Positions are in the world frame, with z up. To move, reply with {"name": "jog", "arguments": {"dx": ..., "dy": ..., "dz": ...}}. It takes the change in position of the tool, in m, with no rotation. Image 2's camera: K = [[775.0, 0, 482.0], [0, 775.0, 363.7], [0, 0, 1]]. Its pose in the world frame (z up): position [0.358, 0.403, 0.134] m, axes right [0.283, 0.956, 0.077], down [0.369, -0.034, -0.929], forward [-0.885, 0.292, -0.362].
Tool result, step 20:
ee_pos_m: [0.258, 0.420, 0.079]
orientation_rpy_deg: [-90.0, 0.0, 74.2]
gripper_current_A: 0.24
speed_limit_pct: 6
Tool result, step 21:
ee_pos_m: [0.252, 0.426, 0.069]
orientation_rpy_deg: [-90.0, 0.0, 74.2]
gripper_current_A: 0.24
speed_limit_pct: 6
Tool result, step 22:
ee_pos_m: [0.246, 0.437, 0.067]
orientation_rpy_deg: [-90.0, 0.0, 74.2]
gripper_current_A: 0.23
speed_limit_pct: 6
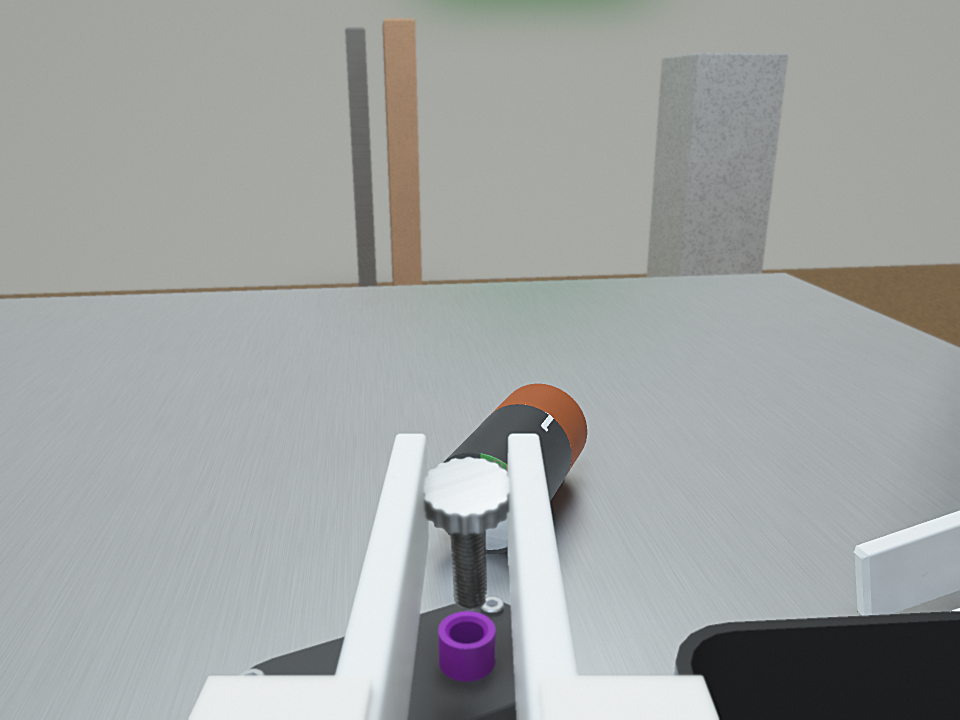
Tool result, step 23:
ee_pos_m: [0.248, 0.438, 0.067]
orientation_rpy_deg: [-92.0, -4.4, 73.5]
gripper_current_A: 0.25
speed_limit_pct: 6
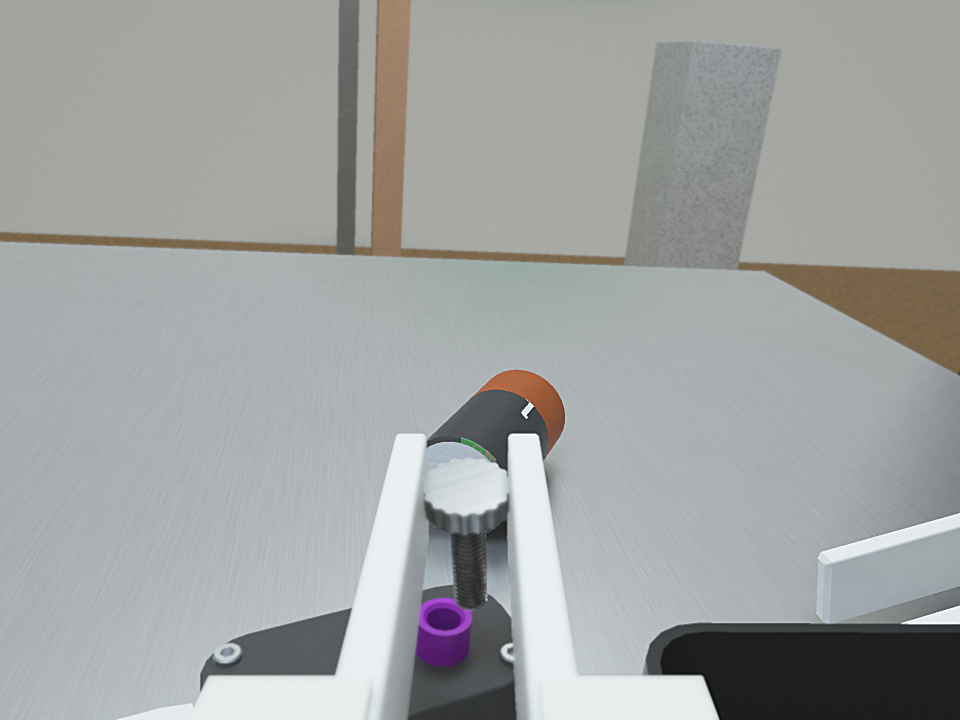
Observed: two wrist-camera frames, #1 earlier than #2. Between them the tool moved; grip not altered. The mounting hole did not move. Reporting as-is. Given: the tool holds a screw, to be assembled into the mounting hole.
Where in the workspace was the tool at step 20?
[0.258, 0.420, 0.079]
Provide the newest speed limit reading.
6%
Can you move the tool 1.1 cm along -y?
{"name": "jog", "arguments": {"dx": 0.000, "dy": -0.011, "dz": 0.000}}
